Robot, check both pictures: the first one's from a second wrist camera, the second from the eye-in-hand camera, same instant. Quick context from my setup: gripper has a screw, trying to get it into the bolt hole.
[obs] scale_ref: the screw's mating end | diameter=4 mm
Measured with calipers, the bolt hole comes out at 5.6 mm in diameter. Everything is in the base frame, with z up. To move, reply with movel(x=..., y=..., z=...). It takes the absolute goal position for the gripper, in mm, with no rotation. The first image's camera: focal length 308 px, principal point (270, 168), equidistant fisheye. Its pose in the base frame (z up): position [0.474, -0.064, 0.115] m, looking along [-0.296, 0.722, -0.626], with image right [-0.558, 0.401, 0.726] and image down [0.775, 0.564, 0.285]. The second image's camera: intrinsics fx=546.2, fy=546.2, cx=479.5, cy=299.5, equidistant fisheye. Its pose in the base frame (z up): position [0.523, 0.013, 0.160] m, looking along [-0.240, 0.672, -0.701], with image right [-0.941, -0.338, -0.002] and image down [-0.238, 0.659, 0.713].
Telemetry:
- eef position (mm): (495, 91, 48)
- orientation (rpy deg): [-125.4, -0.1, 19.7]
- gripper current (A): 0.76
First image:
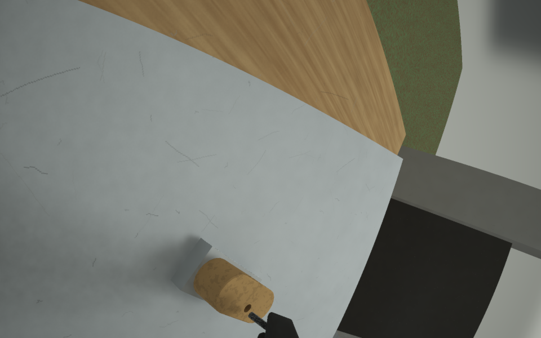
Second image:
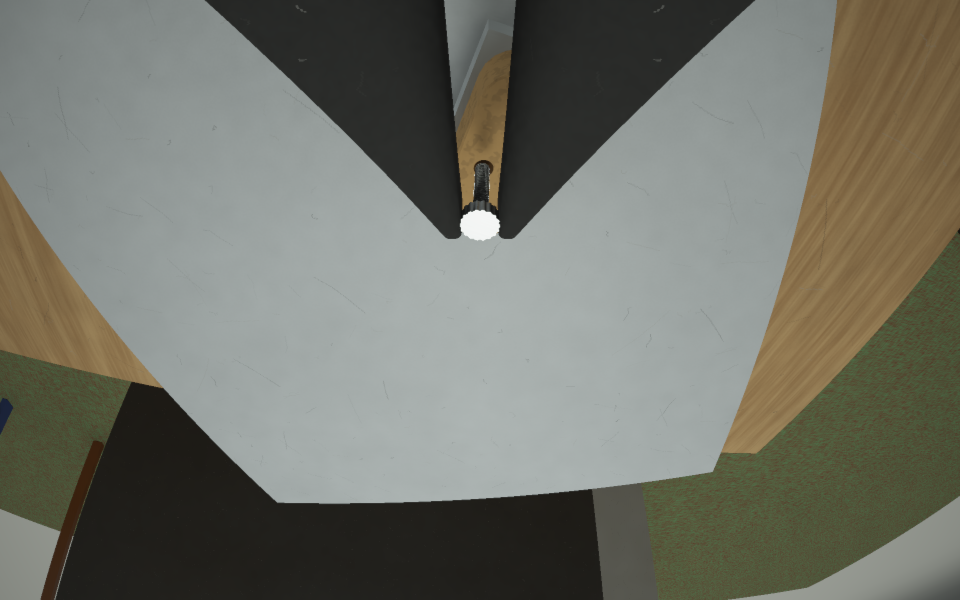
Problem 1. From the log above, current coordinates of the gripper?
(495, 91, 48)
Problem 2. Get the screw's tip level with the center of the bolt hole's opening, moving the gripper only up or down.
movel(x=495, y=91, z=43)
